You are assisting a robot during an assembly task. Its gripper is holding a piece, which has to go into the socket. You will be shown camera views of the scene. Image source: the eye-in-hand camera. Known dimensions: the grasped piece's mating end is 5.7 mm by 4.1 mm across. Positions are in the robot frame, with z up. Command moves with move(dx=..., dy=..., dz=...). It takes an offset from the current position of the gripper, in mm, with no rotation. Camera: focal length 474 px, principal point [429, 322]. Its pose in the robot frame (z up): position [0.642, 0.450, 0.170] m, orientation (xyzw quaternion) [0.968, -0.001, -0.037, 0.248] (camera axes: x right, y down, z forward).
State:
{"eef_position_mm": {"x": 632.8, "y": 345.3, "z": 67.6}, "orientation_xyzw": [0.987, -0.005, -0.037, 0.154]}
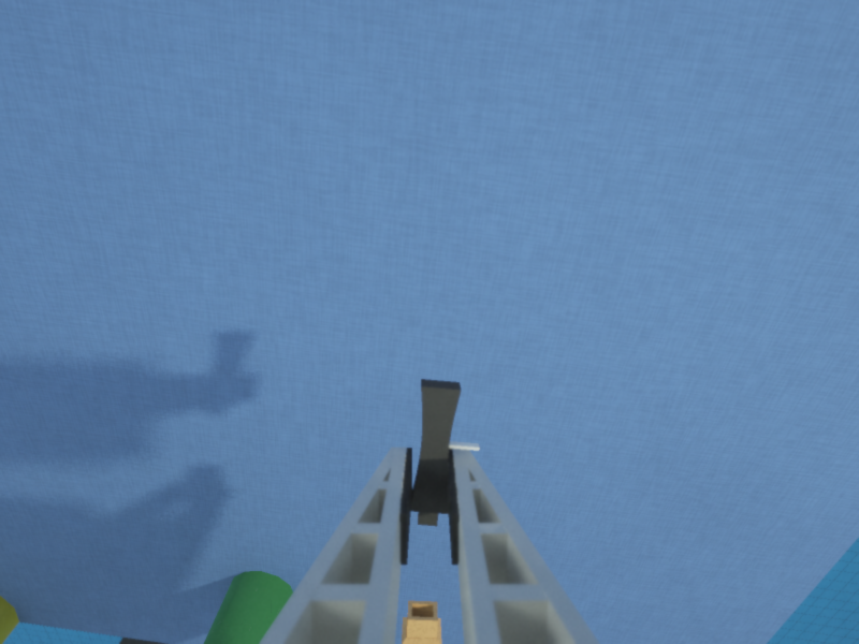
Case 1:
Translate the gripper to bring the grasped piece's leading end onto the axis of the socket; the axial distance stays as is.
move(dx=0.0, dy=0.1, dz=0.3)
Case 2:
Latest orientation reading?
[0.987, -0.005, -0.037, 0.154]
